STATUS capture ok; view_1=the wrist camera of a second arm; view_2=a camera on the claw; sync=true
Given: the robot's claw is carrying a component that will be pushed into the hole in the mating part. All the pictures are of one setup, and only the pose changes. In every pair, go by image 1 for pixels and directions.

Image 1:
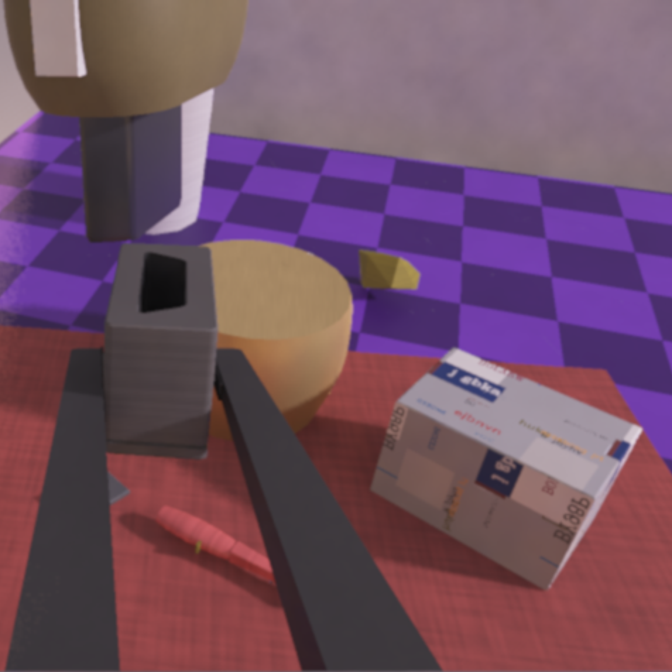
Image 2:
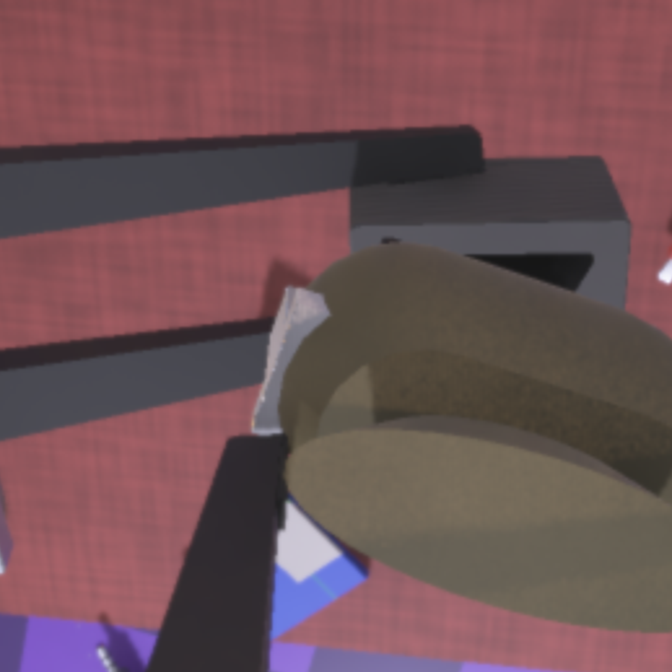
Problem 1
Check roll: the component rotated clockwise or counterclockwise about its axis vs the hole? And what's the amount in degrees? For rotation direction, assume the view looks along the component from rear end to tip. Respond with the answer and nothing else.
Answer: clockwise, 21 degrees

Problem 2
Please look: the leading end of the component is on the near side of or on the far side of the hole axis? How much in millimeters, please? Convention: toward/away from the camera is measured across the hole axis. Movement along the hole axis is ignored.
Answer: near side, 3.6 mm
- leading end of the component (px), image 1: (140, 220)
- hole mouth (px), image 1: (163, 280)

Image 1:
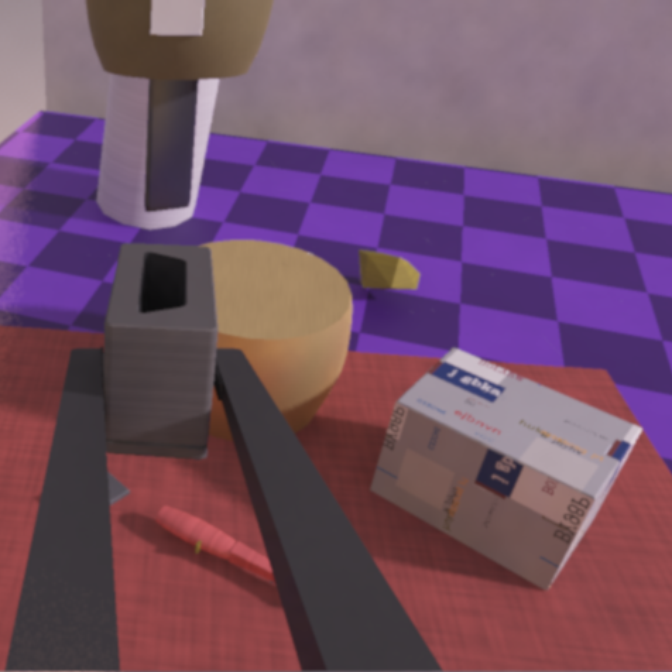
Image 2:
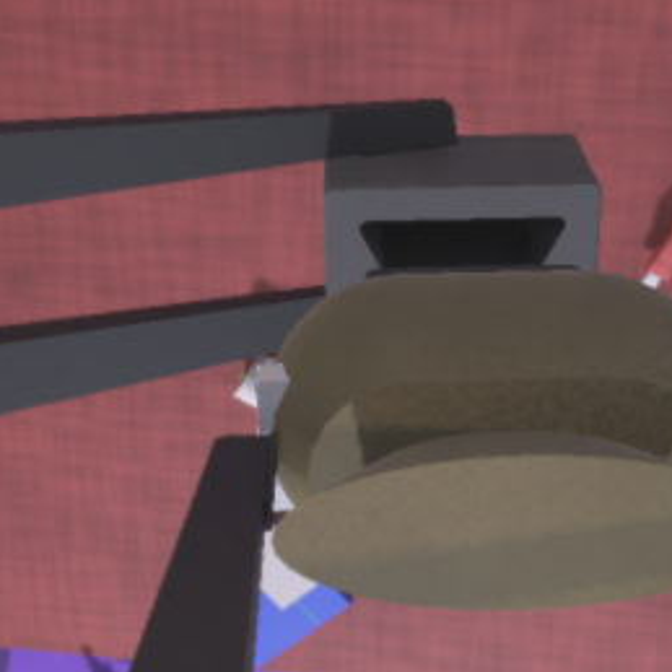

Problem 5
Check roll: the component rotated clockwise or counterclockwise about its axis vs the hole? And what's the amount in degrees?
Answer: 0 degrees

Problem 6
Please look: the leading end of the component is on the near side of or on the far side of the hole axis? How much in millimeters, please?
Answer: 0.0 mm
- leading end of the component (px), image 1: (168, 189)
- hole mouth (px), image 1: (163, 280)

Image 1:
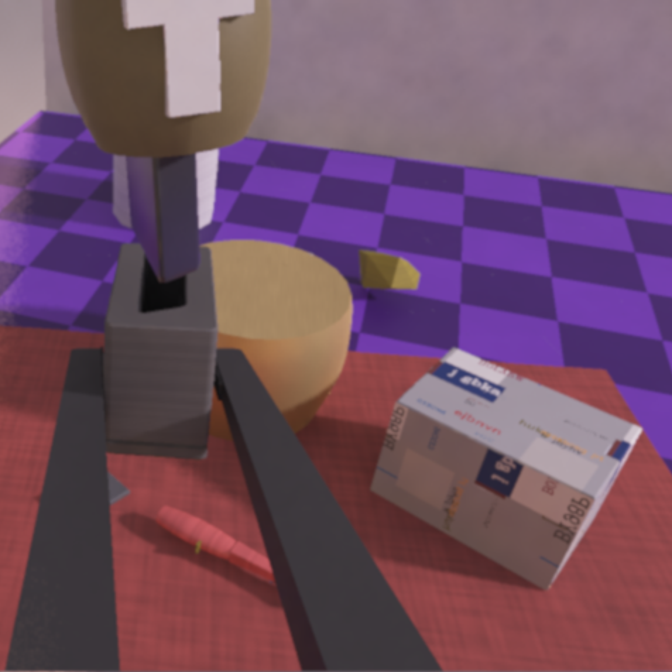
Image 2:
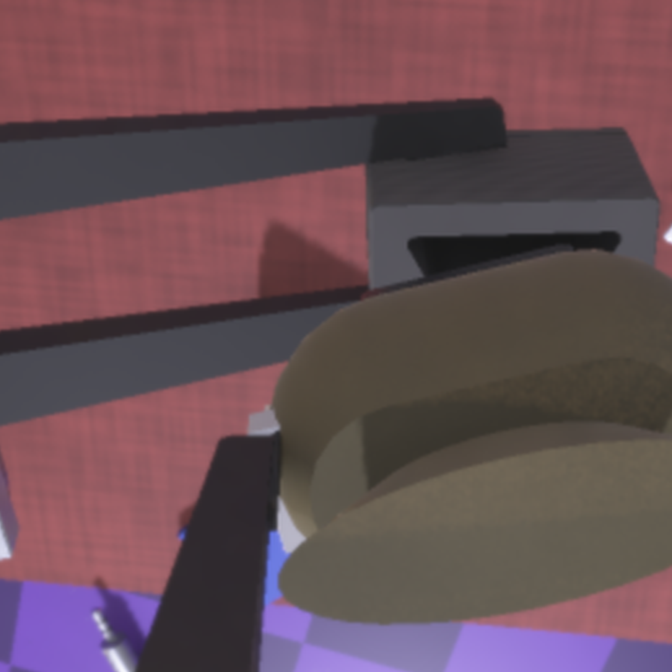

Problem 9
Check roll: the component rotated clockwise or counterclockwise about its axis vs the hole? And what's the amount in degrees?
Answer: counterclockwise, 13 degrees

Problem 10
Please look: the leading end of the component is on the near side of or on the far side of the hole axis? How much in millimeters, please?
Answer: near side, 7.5 mm
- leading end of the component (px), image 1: (165, 250)
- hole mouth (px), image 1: (163, 280)
